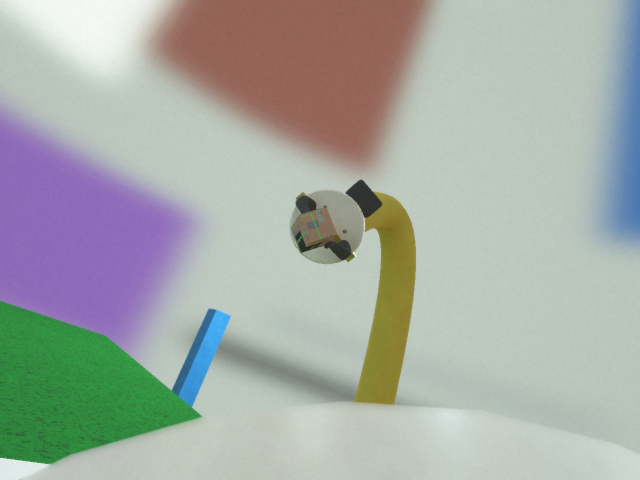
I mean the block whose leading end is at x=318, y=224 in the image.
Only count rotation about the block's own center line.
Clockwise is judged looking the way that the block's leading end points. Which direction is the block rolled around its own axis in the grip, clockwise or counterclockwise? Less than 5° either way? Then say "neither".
counterclockwise
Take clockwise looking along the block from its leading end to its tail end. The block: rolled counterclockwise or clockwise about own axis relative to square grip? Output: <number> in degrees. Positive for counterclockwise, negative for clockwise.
-19.5
